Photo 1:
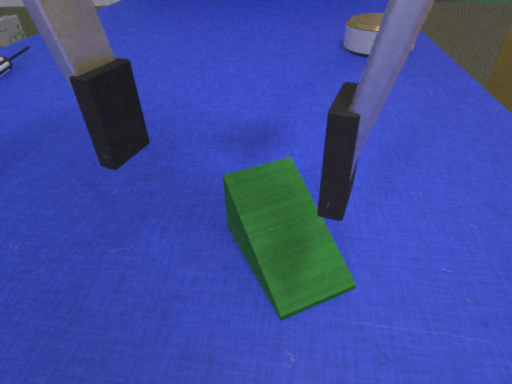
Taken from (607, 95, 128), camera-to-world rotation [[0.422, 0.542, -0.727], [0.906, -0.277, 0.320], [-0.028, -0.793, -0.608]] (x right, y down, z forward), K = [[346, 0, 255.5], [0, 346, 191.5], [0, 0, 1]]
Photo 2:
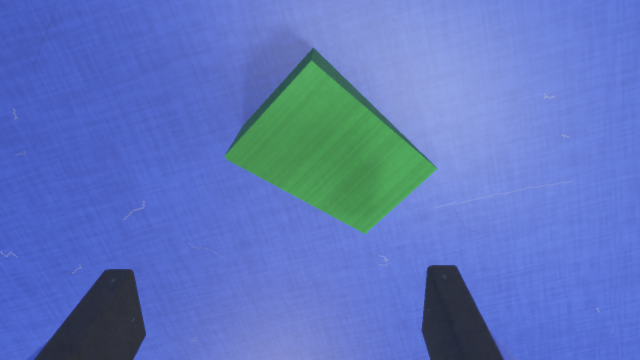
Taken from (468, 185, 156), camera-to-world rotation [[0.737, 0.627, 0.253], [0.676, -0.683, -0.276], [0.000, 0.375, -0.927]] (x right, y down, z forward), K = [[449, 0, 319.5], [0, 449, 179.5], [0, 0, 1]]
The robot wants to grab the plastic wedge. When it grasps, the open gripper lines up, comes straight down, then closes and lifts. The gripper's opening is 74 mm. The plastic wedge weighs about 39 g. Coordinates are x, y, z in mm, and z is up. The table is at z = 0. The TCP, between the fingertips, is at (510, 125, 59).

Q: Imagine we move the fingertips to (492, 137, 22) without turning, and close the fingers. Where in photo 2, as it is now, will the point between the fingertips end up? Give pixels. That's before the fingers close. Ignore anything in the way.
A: (272, 173)

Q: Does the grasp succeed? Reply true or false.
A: false

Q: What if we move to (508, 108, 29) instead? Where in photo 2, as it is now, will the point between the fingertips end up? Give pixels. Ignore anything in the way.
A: (252, 272)

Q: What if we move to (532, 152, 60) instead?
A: (417, 289)

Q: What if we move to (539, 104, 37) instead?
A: (312, 345)
